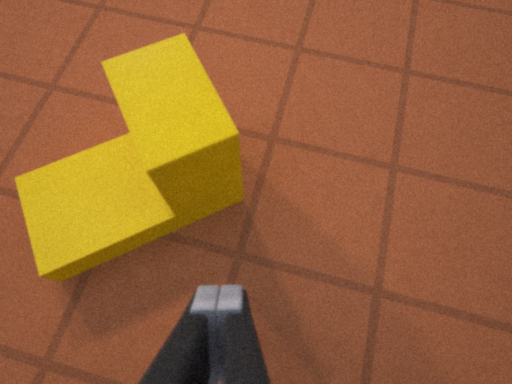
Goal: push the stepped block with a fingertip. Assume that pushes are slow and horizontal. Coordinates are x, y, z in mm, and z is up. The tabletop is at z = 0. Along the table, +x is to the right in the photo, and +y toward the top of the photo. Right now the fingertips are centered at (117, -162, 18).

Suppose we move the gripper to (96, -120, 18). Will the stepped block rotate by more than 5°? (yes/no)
no

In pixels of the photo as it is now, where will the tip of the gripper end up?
(169, 198)

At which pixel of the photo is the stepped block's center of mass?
(154, 162)

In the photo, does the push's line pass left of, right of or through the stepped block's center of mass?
Through it
